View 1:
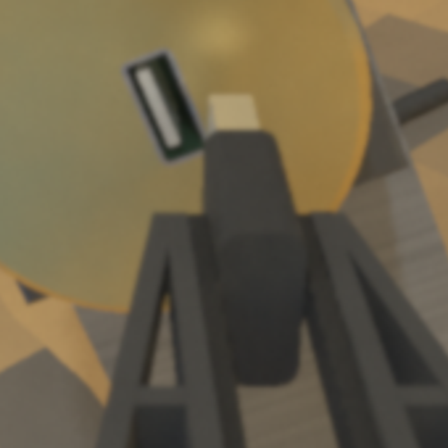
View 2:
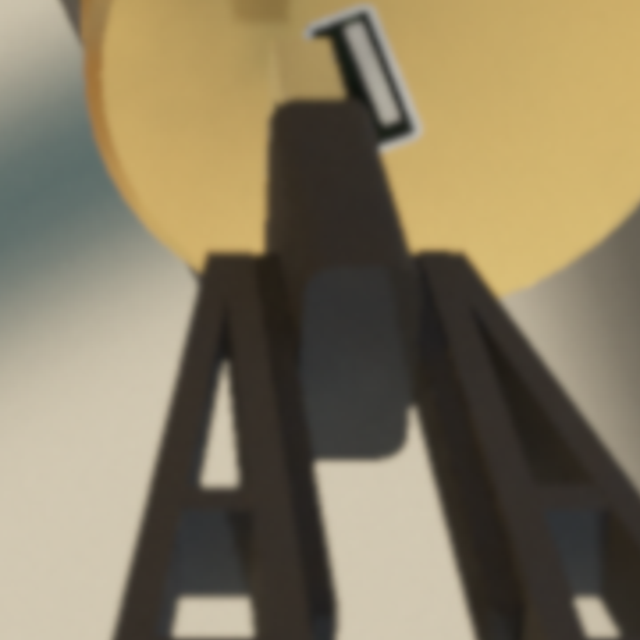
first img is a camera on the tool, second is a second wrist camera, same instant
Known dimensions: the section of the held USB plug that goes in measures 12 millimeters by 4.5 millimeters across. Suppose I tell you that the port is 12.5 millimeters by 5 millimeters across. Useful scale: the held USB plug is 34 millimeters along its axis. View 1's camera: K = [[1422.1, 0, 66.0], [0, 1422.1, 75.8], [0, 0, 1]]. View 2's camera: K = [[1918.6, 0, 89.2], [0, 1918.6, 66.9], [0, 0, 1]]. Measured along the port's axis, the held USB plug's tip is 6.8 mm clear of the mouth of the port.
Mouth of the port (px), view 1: (166, 108)
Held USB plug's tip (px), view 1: (228, 146)
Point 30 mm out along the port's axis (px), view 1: (178, 233)
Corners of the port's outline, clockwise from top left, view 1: (124, 67), (166, 51), (207, 147), (166, 163)
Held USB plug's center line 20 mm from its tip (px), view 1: (245, 233)
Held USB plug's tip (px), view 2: (295, 106)
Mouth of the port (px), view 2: (363, 82)
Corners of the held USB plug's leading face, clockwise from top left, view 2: (270, 37), (328, 37), (320, 172), (264, 173)
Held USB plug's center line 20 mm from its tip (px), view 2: (328, 243)
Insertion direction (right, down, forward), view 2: [-0.02, -0.46, 0.89]
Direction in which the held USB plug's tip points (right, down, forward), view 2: [-0.02, -0.46, 0.89]
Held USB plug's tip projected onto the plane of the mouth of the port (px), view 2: (286, 66)
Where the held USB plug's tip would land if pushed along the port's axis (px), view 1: (223, 121)

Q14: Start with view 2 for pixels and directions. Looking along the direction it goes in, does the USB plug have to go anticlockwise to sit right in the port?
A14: Yes

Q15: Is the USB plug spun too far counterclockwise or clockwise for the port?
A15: Clockwise

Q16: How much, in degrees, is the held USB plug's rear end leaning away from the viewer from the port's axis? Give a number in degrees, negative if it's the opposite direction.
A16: 0.0

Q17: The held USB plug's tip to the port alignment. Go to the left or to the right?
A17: Right

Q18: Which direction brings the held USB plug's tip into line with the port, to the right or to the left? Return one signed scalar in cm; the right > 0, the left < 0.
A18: +0.57

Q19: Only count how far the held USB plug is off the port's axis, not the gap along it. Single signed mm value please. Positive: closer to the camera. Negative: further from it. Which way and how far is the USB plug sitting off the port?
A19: 3.3

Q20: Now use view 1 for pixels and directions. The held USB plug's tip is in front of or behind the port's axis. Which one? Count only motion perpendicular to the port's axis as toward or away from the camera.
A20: Behind
